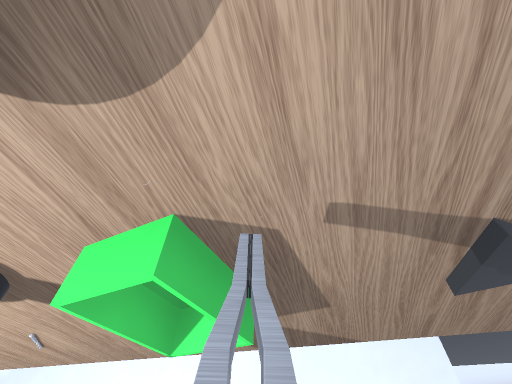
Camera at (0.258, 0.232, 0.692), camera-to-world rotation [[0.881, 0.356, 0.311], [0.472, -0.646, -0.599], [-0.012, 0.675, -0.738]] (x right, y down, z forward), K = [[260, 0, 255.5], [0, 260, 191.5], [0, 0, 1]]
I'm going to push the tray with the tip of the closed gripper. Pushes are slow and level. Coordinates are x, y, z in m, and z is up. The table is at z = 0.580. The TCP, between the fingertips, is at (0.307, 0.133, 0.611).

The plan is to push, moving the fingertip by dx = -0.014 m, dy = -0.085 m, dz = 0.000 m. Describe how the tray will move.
It slides along with almost no turn.
